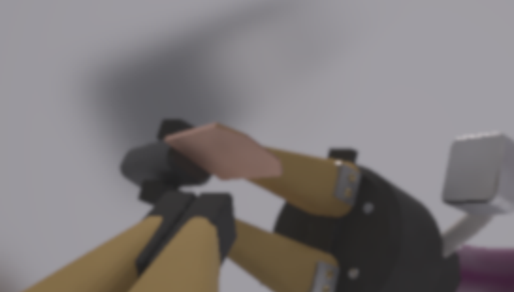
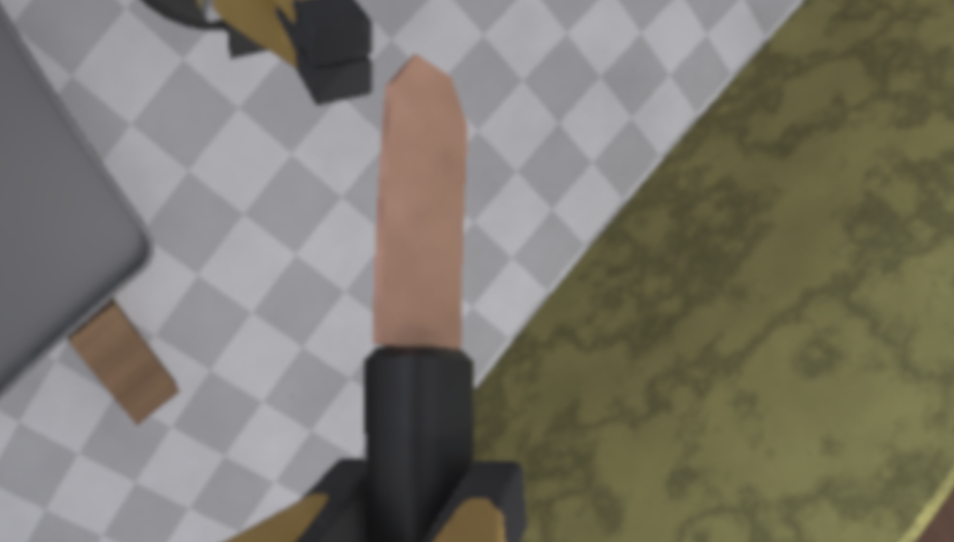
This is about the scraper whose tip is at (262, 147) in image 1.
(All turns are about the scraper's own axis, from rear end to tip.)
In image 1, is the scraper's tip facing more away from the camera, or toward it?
toward

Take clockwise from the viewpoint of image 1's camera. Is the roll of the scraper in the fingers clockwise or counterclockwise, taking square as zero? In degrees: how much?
13° clockwise

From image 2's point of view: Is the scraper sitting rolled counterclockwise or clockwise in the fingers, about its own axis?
counterclockwise

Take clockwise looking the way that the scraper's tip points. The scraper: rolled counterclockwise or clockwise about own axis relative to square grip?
counterclockwise
